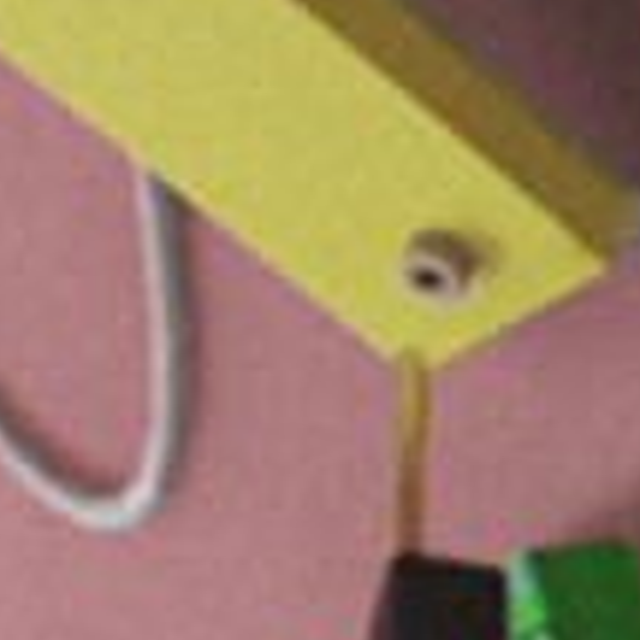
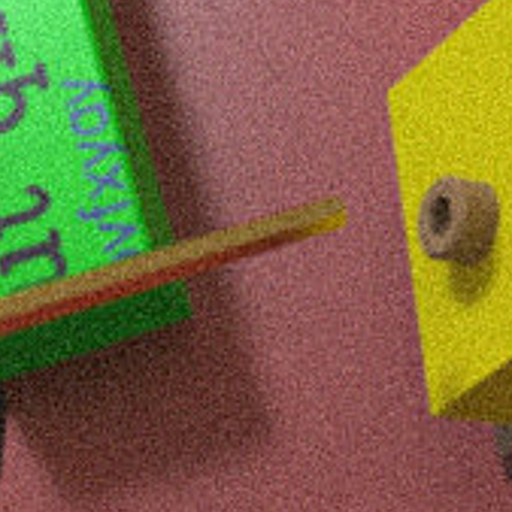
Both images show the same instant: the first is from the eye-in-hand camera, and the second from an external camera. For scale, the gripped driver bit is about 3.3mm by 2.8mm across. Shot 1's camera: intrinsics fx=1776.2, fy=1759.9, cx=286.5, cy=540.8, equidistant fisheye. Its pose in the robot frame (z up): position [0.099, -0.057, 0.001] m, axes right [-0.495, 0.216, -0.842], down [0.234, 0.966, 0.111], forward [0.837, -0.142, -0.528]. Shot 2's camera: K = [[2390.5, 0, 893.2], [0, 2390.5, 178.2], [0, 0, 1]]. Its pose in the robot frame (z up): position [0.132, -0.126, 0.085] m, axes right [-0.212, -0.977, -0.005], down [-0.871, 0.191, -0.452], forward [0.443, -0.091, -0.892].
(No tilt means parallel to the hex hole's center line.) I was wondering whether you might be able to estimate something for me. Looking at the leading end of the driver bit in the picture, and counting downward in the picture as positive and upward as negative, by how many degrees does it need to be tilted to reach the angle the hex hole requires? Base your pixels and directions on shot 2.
+24°
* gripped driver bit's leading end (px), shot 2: (338, 211)
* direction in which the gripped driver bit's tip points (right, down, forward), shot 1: [0.07, -0.72, 0.69]
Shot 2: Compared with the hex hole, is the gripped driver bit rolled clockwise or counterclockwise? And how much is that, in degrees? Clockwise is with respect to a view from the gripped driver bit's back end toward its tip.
Hard to tell from this view: probably between 26° clockwise and 10° counterclockwise. I'd look again from closer, or from another side.
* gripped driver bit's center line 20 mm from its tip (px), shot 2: (132, 274)
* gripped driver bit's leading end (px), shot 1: (410, 357)
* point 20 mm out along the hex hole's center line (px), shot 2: (235, 179)
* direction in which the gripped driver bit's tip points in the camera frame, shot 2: [0.68, -0.25, 0.69]
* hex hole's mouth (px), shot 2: (438, 217)
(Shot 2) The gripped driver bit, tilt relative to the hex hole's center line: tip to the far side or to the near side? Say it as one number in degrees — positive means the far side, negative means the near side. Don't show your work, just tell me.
4
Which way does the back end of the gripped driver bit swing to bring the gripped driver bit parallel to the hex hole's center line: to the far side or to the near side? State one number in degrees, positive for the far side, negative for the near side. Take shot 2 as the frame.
4
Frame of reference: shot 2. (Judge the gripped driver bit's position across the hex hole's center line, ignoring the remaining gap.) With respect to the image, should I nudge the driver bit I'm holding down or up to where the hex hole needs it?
up
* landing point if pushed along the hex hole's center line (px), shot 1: (443, 293)
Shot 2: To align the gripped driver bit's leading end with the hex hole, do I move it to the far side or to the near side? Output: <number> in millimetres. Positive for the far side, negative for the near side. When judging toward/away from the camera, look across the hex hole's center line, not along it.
-1.8
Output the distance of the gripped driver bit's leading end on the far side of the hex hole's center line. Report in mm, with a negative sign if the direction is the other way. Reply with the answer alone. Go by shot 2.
1.8
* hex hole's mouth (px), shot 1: (428, 280)
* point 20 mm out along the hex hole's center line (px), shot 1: (349, 428)
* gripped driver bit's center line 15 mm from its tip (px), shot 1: (407, 461)
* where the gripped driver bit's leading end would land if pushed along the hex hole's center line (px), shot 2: (425, 226)
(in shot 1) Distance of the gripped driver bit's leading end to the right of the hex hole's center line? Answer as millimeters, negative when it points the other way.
1.9
